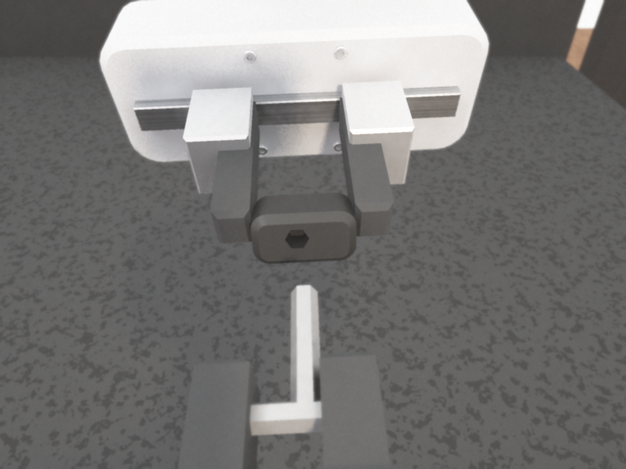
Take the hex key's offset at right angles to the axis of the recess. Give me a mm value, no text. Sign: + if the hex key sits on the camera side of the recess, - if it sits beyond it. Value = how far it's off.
-0.9

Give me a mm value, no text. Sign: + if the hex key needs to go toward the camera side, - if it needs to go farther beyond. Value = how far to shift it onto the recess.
0.9

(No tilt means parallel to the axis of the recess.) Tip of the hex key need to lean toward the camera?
No

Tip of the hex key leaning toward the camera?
Yes

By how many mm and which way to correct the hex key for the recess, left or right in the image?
1.7 mm left

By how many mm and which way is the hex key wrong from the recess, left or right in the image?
1.7 mm right

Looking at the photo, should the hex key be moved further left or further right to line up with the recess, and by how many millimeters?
Further left, 1.7 mm
